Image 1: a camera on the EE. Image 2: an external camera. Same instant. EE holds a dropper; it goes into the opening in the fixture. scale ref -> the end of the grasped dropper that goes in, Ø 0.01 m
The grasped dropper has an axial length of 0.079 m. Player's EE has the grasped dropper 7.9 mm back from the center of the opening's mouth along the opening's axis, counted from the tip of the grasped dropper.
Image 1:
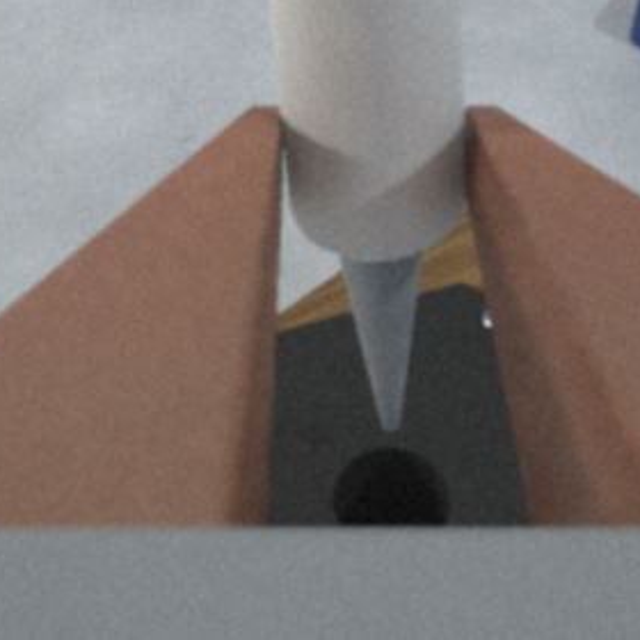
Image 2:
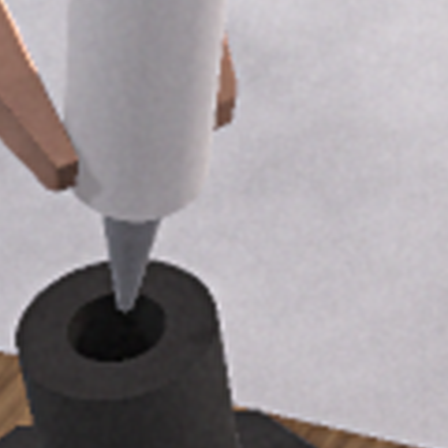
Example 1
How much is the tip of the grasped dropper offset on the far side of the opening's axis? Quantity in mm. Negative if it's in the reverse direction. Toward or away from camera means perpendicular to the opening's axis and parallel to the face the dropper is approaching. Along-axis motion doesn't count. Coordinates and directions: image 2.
-4.8

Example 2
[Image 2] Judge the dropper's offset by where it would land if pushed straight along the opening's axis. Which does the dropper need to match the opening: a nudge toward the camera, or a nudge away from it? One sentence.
It needs a nudge away from the camera.

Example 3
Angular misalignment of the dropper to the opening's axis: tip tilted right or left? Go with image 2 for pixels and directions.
left

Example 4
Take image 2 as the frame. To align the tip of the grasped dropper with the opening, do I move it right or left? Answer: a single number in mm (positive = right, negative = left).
-1.6

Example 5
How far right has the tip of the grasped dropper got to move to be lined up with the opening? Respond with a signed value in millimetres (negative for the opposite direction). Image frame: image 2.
-1.6

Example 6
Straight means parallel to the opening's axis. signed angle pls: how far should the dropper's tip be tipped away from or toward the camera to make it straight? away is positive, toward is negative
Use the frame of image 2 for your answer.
-14°

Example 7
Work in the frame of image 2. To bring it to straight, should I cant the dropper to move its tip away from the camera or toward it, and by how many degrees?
Tip toward the camera, 14°
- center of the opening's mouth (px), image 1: (391, 501)
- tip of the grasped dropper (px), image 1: (390, 423)
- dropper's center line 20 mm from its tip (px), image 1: (382, 280)
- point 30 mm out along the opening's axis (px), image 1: (403, 353)
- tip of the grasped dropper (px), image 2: (125, 304)
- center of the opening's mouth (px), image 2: (116, 327)
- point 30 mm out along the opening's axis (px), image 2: (82, 150)
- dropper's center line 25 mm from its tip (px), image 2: (133, 185)
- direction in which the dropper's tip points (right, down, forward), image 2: [-0.09, 0.65, 0.75]
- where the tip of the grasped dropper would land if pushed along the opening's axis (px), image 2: (133, 349)
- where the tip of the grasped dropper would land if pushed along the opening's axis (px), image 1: (388, 459)

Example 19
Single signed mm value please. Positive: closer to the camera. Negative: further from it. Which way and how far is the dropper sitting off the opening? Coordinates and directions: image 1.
-5.0

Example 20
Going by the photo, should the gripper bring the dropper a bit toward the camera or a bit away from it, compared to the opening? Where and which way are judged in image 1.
A bit toward the camera, 5.0 mm.

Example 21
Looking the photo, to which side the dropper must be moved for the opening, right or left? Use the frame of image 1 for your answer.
Right

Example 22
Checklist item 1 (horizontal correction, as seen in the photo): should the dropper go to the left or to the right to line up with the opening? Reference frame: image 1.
Right
